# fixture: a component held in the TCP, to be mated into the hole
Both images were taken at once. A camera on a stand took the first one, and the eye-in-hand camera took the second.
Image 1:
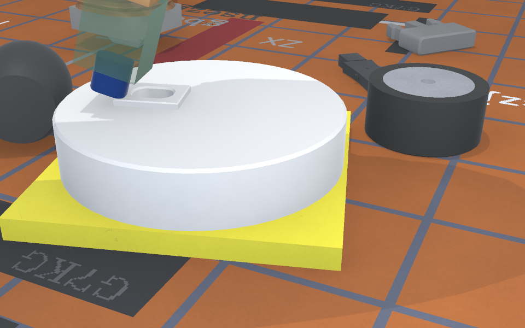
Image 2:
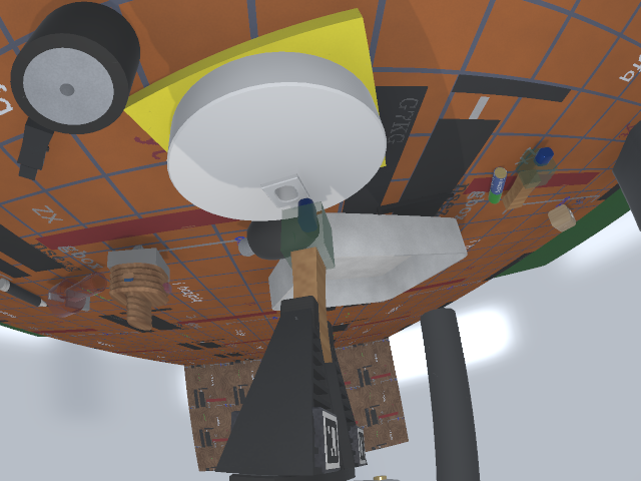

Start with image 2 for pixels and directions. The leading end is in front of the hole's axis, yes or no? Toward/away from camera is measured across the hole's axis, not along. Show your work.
Image 2: leading end at (307, 206), hole at (286, 194)
Image 1: leading end at (108, 91), hole at (153, 92)
Let g be the gap along the axis, d the offset away from image 2's camera, and s the offset to the right in image 2
s ≈ 8.9 mm
In image 2 it looks 7.3 mm out along the axis: 0.85 g + 0.52 d - 0.02 s = 7.3
In image 1 it looks -14.4 mm across the axis (right is positive): -0.86 d - 0.51 s = -14.4
Solving: g = 1.8 mm, d = 11.5 mm
Answer: no

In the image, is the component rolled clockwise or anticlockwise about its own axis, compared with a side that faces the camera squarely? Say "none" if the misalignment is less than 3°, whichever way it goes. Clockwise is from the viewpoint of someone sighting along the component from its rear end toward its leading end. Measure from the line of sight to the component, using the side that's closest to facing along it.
anticlockwise

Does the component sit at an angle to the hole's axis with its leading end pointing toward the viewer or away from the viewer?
away

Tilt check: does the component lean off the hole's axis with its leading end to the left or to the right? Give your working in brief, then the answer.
Leading end at (307, 206)
30 mm back along its center line: (308, 254)
If it were straight, that would be at (316, 262)
The difference has a component of 7.1 px to the left
At about 2.2 px/mm, that's 7.1 / 2.2 = 3.2 mm
Its rear end leans asin(3.2 / 30) = 6° that way, so its leading end points to the right
Answer: right
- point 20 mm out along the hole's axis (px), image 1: (148, 33)
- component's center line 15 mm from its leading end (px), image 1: (117, 48)
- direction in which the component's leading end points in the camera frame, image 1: [-0.29, 0.86, 0.43]
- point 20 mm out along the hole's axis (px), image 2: (292, 232)
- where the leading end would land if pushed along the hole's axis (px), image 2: (306, 203)
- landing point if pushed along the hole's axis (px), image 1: (108, 96)
